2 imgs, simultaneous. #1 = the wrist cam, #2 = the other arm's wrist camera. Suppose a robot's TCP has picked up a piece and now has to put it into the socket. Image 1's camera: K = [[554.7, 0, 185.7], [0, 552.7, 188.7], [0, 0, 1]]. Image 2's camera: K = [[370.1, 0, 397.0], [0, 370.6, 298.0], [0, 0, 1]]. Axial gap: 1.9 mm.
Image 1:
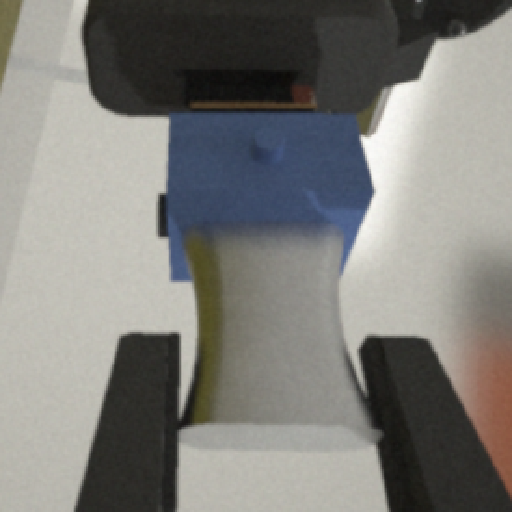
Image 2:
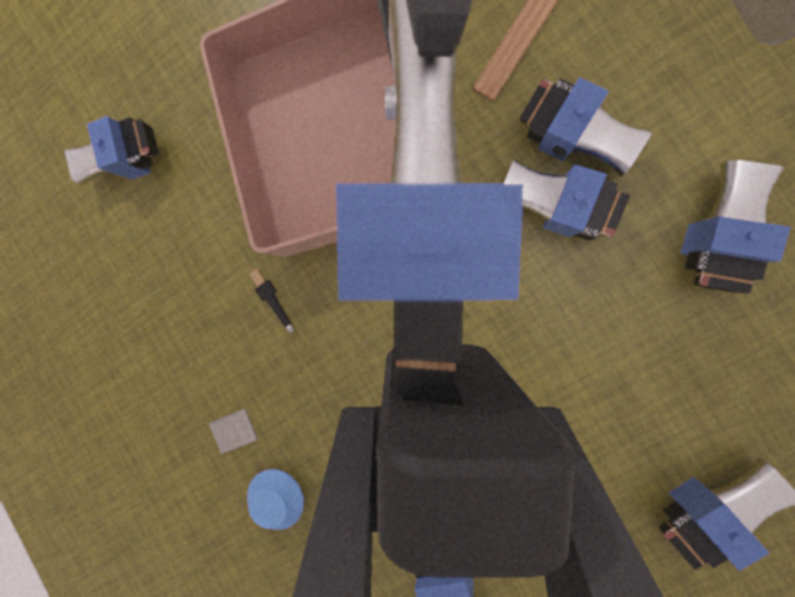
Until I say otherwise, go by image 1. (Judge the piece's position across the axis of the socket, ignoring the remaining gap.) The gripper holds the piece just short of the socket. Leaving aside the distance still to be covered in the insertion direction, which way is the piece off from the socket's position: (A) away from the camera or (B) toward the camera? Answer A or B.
A
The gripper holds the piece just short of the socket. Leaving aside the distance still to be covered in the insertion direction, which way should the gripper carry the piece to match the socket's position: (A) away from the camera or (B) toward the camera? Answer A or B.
B
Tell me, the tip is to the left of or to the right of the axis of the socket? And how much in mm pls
3.1 mm right
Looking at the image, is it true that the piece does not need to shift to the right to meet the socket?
Yes
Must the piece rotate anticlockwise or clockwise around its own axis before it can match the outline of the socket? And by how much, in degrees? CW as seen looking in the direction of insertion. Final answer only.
1° clockwise
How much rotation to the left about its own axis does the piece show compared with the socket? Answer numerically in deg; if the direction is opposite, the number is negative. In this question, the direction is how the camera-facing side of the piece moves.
+1
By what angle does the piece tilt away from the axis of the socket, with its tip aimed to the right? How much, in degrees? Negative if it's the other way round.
0
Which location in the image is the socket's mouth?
[234, 90]
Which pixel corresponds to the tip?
[249, 103]
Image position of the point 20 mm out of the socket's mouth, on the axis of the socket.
[238, 160]
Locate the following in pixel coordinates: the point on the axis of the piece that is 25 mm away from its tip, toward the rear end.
[257, 196]
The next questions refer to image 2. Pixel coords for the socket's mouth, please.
[427, 379]
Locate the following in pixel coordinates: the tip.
[419, 376]
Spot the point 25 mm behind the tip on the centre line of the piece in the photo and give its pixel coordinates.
[421, 251]
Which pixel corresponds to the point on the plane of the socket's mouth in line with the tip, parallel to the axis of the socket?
[419, 385]
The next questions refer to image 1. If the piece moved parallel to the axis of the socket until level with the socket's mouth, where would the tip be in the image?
[249, 97]
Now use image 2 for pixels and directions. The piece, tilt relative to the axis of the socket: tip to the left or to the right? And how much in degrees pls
0°
